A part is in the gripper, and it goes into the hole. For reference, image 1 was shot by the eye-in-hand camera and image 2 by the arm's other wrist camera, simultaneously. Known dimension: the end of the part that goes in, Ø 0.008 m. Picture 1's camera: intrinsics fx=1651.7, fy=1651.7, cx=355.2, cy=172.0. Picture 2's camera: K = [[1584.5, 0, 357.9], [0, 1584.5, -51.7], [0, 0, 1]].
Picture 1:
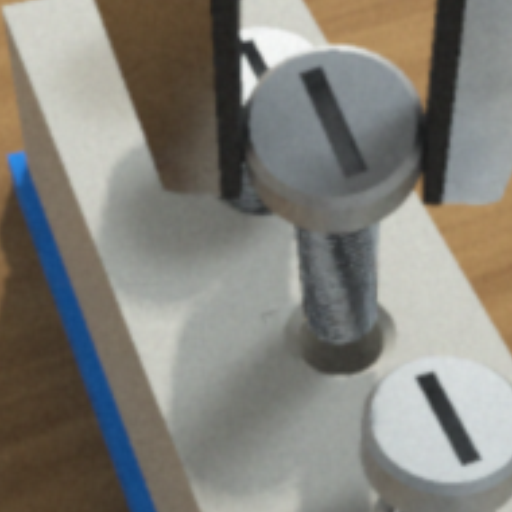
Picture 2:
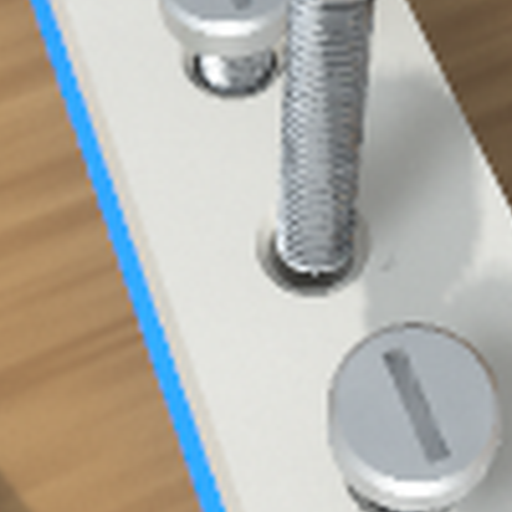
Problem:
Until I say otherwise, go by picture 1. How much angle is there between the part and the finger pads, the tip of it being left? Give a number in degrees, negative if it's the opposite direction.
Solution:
-2

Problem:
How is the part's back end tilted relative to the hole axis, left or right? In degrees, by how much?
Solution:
left, 2°

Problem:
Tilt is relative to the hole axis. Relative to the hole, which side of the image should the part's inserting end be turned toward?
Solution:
Left

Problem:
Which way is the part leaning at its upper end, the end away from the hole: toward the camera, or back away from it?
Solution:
Toward the camera

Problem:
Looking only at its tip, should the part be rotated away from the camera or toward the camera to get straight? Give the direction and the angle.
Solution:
Toward the camera, 19°

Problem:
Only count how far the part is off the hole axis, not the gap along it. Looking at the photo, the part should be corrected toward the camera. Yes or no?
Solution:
Yes

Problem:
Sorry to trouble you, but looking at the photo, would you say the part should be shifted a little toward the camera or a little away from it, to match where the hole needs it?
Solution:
toward

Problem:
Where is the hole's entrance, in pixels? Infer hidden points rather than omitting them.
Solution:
(340, 333)

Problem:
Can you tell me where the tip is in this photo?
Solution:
(340, 310)

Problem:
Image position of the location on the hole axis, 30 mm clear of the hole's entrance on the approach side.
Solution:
(349, 128)

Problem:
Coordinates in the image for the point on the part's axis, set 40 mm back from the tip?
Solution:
(333, 136)

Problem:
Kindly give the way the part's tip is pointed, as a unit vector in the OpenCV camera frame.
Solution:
[0.00, 0.43, 0.90]

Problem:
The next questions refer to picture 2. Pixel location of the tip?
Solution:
(314, 245)

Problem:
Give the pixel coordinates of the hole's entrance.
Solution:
(313, 242)

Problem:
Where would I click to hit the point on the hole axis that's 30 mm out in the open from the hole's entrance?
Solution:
(315, 94)

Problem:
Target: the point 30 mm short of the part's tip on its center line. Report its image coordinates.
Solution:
(330, 11)

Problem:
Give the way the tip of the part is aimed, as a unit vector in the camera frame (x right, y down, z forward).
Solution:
[-0.07, 0.81, 0.58]

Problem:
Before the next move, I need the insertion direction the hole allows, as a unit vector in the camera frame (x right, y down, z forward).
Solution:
[-0.03, 0.58, 0.81]

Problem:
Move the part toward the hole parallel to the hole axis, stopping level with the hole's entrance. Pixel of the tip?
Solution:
(314, 255)

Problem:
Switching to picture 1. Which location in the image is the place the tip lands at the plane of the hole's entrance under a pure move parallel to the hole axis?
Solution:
(339, 323)

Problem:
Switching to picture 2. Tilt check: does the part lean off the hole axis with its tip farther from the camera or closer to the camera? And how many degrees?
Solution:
closer, 19°
